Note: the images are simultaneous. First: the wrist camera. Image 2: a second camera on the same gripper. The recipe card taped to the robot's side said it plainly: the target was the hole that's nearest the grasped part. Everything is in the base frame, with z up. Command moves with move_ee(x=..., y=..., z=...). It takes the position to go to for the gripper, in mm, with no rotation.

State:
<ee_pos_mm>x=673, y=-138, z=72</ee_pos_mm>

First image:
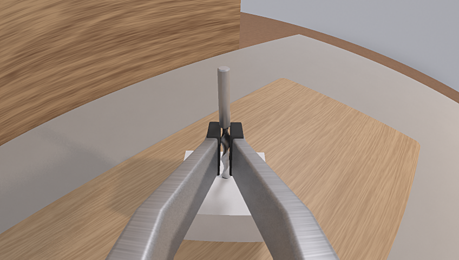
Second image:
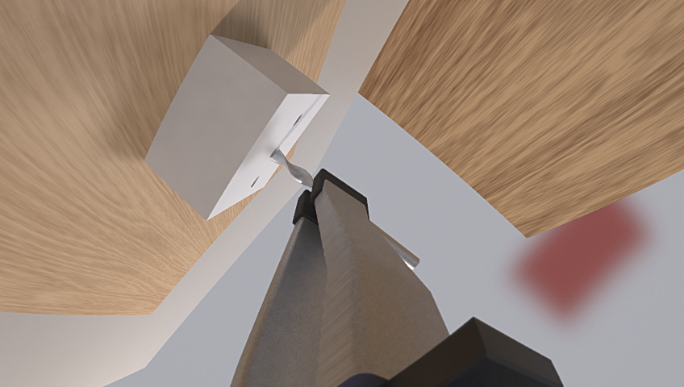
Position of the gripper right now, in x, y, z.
x=673, y=-138, z=72
